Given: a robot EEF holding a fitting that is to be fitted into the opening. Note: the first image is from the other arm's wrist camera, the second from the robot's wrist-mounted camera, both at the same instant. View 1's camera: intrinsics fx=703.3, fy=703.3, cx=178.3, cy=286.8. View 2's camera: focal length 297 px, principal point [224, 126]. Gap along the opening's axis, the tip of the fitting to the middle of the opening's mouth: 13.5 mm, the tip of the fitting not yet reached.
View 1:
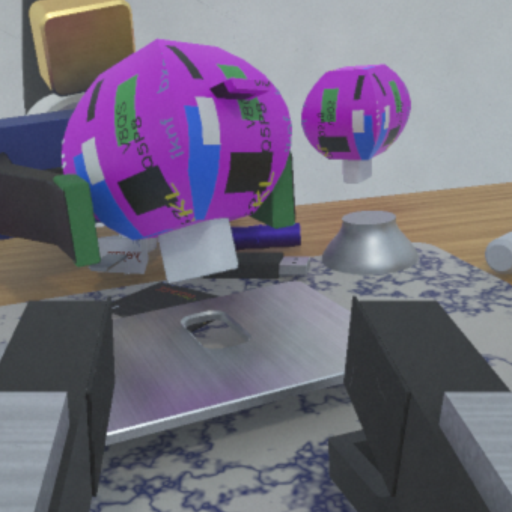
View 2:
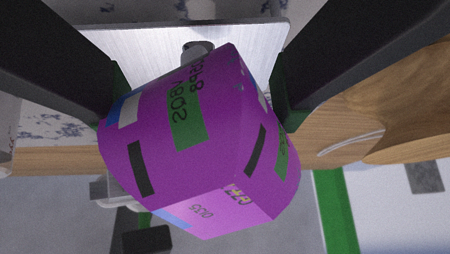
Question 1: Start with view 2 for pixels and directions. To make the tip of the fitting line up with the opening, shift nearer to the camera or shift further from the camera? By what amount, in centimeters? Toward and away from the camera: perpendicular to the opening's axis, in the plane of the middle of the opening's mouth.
1.34 cm further

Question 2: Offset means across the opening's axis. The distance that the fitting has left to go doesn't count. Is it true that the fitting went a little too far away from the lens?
No

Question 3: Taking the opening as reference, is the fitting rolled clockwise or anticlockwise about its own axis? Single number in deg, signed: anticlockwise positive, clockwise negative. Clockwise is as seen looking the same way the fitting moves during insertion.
27.7

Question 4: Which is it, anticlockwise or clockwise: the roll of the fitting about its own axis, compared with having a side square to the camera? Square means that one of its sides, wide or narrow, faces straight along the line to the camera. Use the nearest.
Anticlockwise

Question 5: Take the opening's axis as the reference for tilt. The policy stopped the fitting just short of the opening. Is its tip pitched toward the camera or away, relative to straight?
Its tip is pitched away from the camera.

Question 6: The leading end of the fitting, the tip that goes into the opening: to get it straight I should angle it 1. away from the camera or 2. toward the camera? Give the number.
2

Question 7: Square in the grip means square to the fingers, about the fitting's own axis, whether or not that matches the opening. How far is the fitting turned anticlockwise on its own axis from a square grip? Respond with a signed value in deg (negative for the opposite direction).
27.8
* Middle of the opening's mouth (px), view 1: [214, 328]
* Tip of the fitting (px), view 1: [202, 275]
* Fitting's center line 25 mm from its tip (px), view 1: [186, 201]
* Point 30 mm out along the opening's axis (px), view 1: [206, 238]
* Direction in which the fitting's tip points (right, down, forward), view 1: [0.20, 0.98, -0.01]
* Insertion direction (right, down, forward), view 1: [0.10, 0.93, 0.34]
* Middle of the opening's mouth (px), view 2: [199, 58]
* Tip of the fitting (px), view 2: [204, 67]
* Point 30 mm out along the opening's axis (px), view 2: [202, 111]
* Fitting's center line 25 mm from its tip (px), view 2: [207, 106]
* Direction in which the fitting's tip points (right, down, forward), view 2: [-0.10, -0.76, 0.64]
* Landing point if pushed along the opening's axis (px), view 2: [202, 42]
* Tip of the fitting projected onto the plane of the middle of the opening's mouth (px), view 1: [206, 313]

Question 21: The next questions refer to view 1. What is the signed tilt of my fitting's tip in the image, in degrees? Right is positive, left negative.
6.4°

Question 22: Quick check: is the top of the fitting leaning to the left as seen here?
Yes.
